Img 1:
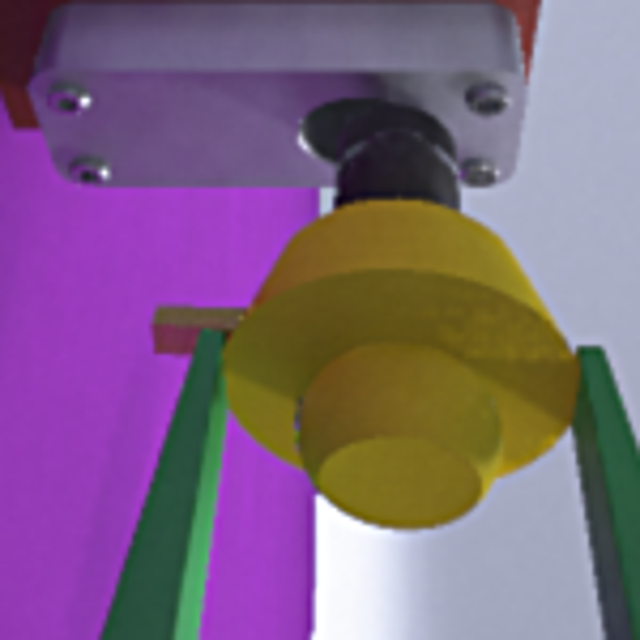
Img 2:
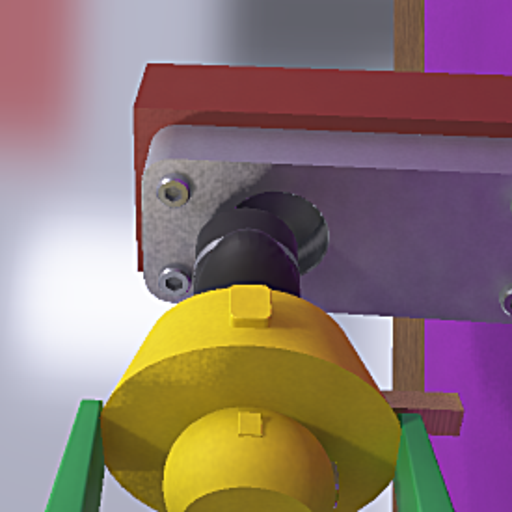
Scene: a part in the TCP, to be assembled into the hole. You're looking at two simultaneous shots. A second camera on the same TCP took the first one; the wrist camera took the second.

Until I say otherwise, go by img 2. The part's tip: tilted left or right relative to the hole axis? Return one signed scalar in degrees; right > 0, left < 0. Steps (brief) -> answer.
Tip at (246, 243)
30 mm back along its center line: (248, 414)
If it were straight, that would be at (241, 383)
The difference has a component of 6.9 px right
At about 7.53 px/mm, that's 6.9 / 7.53 = 0.9 mm
Its rear end leans asin(0.9 / 30) = 2° that way, so its tip points left
Answer: -2
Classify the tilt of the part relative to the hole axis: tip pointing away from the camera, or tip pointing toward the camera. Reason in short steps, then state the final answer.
Tip at (246, 243)
30 mm back along its center line: (248, 414)
If it were straight, that would be at (241, 383)
The difference has a component of 32.8 px away from the camera
At about 6.0 px/mm, that's 32.8 / 6.0 = 5.5 mm
Its rear end leans asin(5.5 / 30) = 11° that way, so its tip points toward the camera
Answer: toward
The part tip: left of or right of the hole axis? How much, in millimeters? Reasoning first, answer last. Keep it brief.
Tip at (246, 243), hole at (276, 236)
Gap along the axis ≈ 2.1 mm
Pushed straight in, it lands at (246, 235)
Its miss has a component of 30.4 px left
Scale that way ≈ 6.01 px/mm
Offset = 30.4 / 6.01 = 5.1 mm
Answer: left, 5.1 mm
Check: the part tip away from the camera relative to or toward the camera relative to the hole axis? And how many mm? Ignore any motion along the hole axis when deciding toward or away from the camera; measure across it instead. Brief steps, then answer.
Img 2: tip at (246, 243), hole at (276, 236)
Img 1: tip at (396, 146), hole at (359, 134)
Let g be the gap along the axis, d the offset away from img 2's camera, and s the offset to the right in img 2
s ≈ -5.1 mm
In img 2 it looks 1.2 mm out along the axis: 0.58 g + 0.81 d + 0.02 s = 1.2
In img 1 it looks 1.6 mm out along the axis: 0.83 g - 0.55 d + 0.01 s = 1.6
Solving: g = 2.1 mm, d = 0.1 mm
Answer: away, 0.1 mm
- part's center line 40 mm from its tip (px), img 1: (399, 439)
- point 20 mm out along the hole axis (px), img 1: (361, 273)
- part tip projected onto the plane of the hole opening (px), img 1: (395, 133)
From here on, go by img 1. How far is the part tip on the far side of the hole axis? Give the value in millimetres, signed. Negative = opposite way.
-0.1
